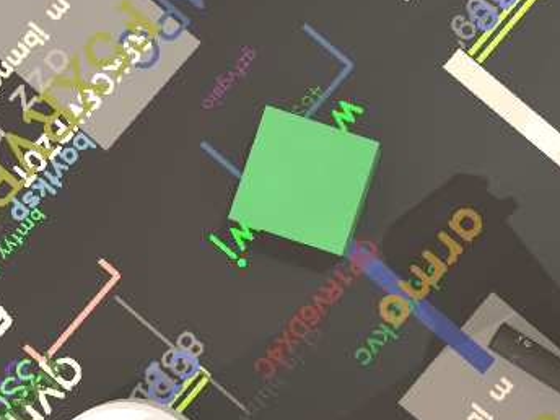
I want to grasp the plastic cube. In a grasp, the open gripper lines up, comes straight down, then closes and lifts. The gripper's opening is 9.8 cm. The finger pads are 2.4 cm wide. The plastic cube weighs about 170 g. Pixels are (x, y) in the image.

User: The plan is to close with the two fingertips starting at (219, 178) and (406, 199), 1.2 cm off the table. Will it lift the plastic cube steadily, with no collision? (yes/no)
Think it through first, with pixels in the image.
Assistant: Way in: clear.
The fingers overlap it by 4.5 cm from their tips.
Width at the pads: 6.2 cm
Once gripped, the pads press on it about 10° from head-on.
Weight: about 170 g
Center of mass: (307, 184), 0.1 cm horizontally from the middle of where it's gripped
The pads can hold that.
Answer: yes
